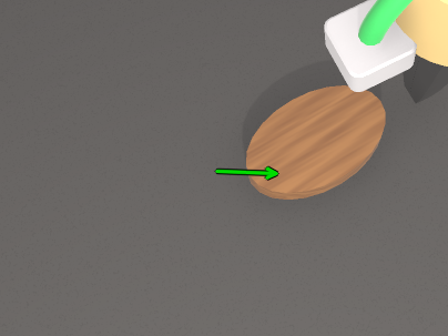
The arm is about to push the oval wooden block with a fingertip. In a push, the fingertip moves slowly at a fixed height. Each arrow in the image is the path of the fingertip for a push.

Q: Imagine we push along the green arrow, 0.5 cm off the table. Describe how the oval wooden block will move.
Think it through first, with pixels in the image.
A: The push goes from (217, 171) to (276, 173).
In the image, it goes mostly right.
The center of mass is at (316, 141).
The push's line passes below the center of mass.
Pushing right, below the center of mass, turns it counterclockwise.
Answer: It slides, and turns counterclockwise by about 15° (seen from above).
